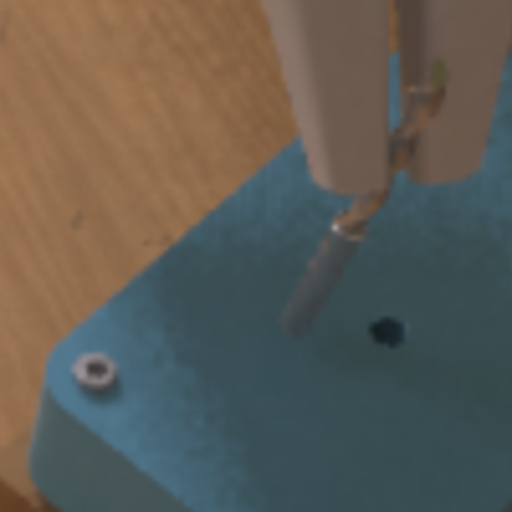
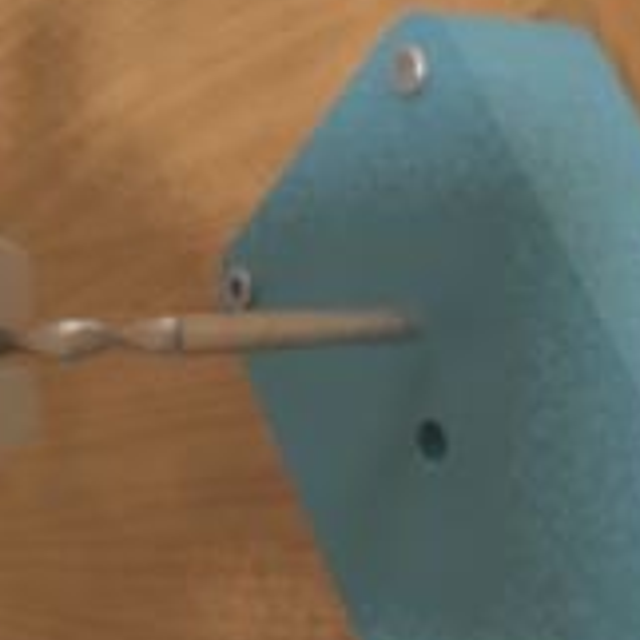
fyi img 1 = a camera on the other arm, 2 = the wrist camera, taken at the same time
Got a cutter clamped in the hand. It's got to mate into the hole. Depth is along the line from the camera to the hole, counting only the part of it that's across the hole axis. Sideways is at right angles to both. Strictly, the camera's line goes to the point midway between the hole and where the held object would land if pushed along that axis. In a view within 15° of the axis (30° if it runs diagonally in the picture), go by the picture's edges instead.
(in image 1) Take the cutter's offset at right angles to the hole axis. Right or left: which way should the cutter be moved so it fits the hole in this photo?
right
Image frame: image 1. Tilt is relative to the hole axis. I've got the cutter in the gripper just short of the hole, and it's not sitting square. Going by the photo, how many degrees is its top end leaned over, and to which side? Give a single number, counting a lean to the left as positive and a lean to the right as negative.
-5.6°
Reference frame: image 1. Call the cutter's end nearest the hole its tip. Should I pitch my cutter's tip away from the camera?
No.
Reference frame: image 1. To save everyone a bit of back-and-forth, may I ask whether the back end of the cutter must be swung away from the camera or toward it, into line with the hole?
Away
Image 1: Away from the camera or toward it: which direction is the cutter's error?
Toward the camera.
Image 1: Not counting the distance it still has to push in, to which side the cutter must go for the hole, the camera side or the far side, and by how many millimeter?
To the far side, 5 mm.
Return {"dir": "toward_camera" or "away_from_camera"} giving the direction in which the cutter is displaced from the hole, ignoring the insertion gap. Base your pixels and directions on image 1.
{"dir": "toward_camera"}
